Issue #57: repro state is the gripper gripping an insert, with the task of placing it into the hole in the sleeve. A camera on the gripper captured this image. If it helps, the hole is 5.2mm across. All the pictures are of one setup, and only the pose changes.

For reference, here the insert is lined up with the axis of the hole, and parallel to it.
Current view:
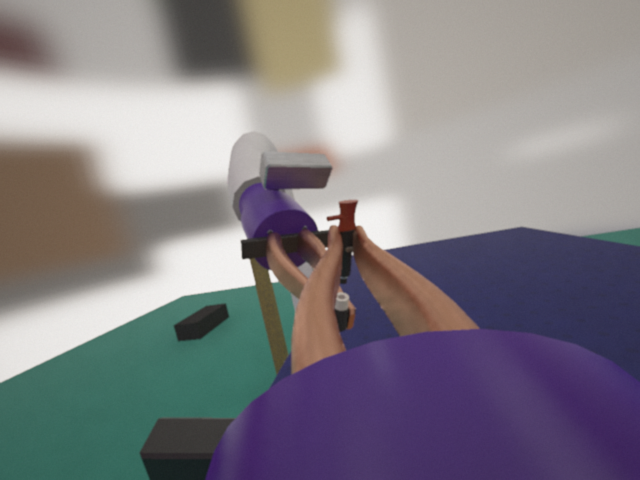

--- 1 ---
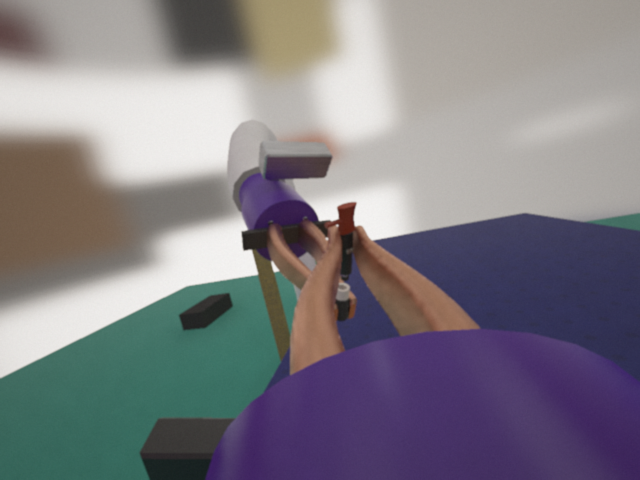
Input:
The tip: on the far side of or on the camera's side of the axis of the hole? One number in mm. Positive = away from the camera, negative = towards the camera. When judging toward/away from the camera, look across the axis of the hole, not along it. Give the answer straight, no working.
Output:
1.8
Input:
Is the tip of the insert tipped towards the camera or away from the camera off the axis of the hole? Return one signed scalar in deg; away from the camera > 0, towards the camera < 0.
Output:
7.6
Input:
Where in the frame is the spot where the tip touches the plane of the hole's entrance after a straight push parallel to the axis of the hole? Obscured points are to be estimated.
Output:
[344, 285]

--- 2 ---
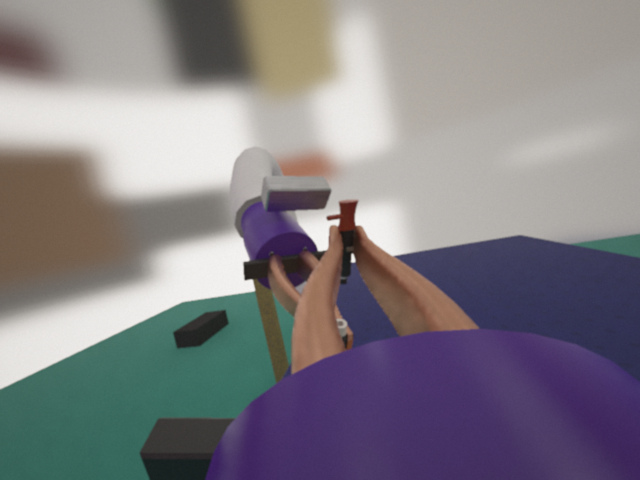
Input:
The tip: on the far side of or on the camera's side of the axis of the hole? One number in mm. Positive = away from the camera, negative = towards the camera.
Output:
-1.4
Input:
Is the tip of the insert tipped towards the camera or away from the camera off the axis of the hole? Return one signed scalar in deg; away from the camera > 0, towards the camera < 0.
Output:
0.0
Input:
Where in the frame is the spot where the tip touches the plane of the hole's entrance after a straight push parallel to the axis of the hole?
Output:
[339, 324]

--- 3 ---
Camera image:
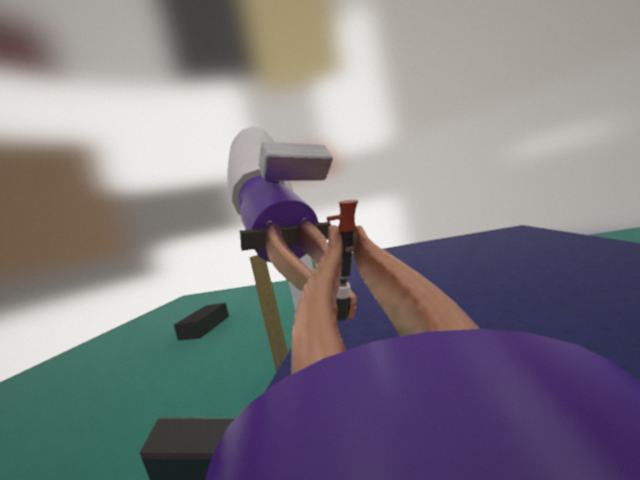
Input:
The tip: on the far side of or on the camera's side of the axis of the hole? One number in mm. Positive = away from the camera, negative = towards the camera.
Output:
0.0
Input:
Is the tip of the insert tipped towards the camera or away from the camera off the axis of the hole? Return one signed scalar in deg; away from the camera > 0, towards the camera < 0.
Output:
0.0
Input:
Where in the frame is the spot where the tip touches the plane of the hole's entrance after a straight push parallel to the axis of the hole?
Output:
[342, 284]

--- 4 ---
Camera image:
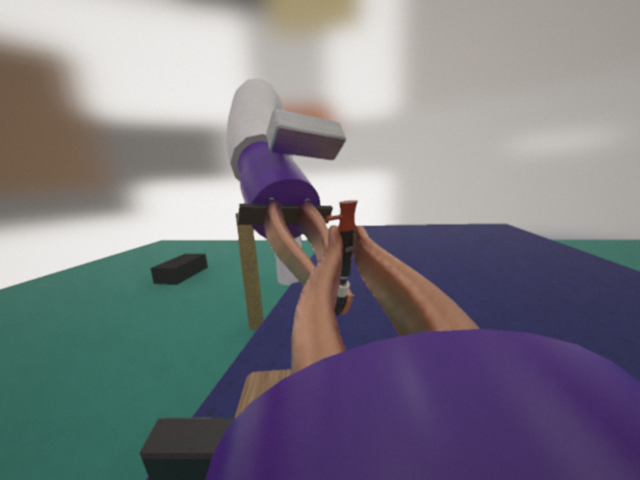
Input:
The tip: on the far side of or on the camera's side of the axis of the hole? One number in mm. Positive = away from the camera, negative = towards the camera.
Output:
-0.1
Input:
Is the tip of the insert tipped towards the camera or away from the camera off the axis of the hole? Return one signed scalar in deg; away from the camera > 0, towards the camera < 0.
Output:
-5.3
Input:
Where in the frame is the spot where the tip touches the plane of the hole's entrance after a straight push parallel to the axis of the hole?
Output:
[342, 283]

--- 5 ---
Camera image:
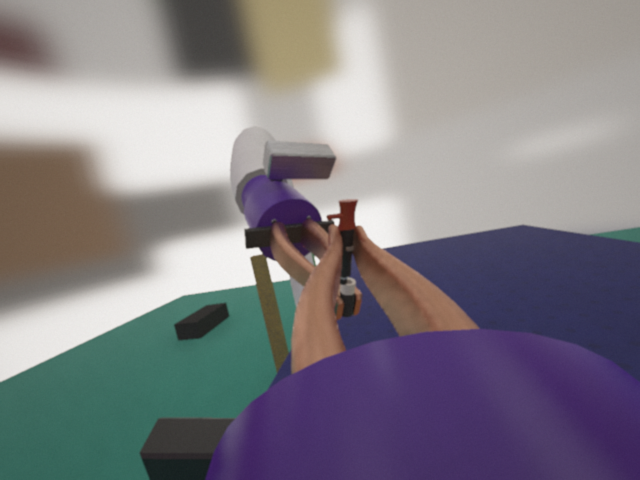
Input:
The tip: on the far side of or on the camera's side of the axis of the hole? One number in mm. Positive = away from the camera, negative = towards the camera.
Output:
-4.2
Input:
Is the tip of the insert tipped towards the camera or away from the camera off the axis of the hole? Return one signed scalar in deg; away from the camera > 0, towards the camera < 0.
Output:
-3.1
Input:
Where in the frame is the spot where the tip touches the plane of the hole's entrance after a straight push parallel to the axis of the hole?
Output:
[342, 284]

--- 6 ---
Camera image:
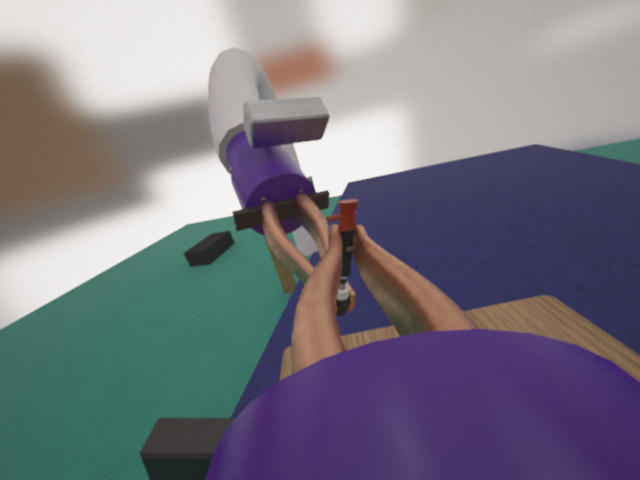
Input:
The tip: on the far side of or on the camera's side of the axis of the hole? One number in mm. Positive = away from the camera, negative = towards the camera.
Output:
1.8
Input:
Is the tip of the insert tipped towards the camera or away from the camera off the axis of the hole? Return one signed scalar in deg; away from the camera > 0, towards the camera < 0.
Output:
-17.5
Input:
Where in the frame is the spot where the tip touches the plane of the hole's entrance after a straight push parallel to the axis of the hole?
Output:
[342, 284]

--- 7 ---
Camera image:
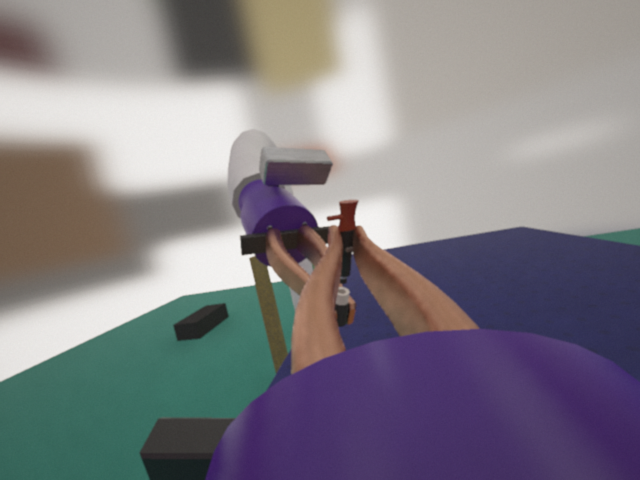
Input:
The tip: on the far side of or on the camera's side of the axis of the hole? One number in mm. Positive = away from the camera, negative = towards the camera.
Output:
0.1
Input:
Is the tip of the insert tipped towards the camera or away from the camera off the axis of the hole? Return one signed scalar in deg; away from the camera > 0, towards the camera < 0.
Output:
-0.1
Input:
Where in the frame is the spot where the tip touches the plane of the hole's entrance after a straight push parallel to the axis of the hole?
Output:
[341, 291]
